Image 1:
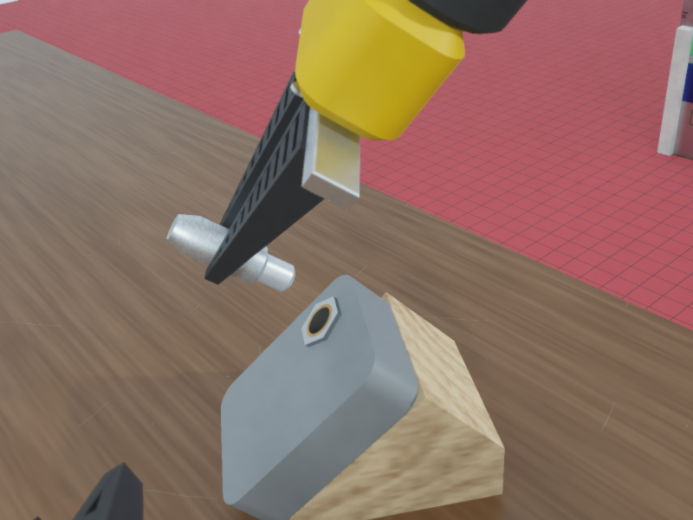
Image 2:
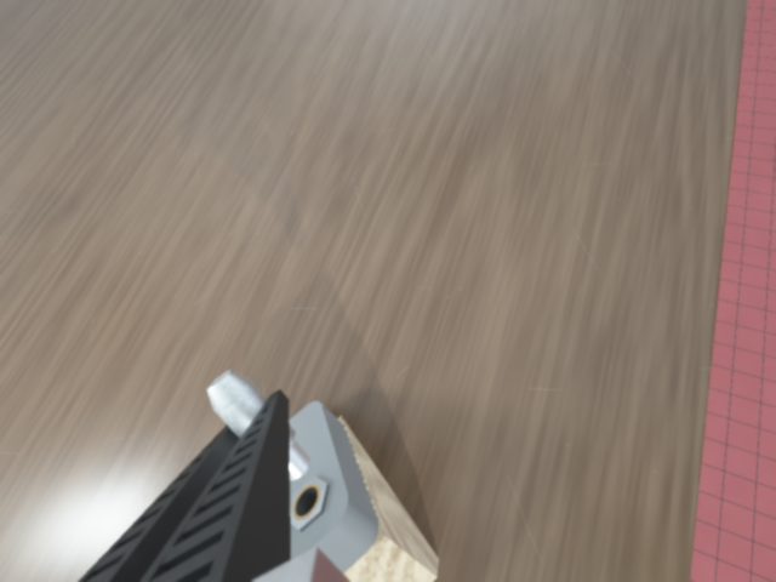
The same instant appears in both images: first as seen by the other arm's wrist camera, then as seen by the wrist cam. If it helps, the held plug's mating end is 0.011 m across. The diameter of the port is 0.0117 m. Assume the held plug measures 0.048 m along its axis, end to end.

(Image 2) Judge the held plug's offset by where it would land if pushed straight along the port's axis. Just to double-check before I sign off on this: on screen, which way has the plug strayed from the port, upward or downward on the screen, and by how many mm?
Upward, 7 mm
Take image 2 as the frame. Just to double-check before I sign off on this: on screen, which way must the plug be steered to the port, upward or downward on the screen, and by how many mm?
Downward, 7 mm
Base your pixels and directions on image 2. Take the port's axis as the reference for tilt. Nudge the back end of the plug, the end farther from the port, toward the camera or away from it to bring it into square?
Toward the camera
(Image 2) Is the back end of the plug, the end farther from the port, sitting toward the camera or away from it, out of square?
Away from it
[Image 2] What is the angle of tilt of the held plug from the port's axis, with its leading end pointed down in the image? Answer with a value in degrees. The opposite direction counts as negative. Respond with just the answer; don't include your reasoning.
8
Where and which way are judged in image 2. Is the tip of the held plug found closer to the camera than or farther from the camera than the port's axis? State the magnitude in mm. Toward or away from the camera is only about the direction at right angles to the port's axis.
closer, 7 mm
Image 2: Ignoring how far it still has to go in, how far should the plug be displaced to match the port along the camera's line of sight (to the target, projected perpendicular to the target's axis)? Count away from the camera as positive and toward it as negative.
+7 mm
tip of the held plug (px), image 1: (290, 280)
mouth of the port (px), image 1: (319, 320)
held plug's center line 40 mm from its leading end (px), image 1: (193, 236)
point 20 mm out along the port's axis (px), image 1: (278, 294)
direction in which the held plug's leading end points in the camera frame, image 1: [0.85, 0.40, 0.35]
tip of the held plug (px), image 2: (301, 470)
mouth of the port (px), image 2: (306, 501)
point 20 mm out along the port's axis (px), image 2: (273, 476)
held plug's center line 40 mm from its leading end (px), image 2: (233, 396)
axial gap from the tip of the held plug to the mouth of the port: 16 mm
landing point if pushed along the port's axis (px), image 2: (326, 490)
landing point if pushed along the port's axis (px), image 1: (321, 300)
